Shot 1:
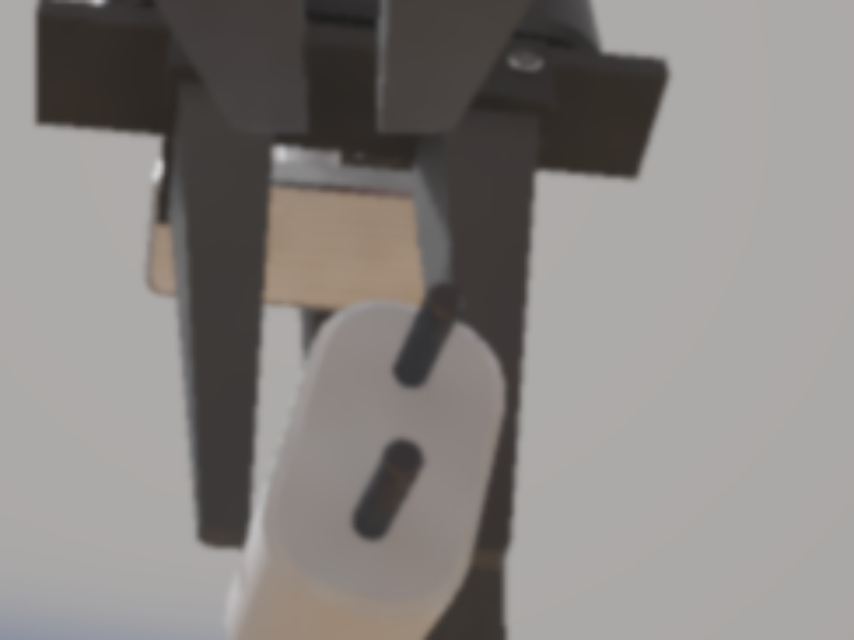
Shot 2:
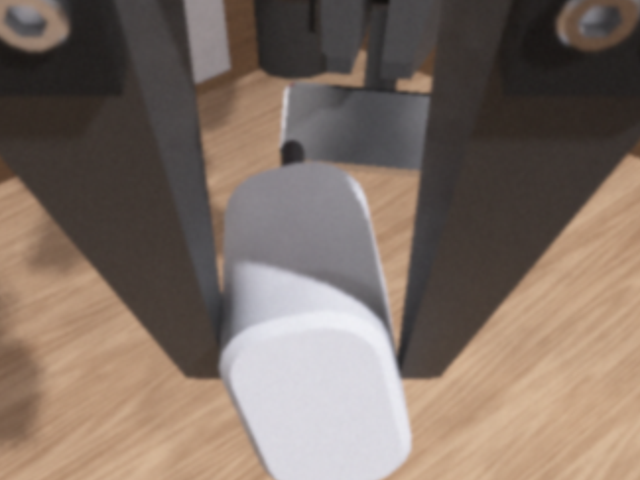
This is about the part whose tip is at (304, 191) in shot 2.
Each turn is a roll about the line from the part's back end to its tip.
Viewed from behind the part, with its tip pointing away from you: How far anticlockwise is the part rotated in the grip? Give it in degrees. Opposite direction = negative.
+13
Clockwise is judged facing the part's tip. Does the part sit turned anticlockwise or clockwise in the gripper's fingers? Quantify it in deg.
13 degrees clockwise
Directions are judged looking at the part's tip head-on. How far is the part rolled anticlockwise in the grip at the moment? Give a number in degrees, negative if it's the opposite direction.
-13
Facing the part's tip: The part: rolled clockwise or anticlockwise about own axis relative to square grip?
Clockwise
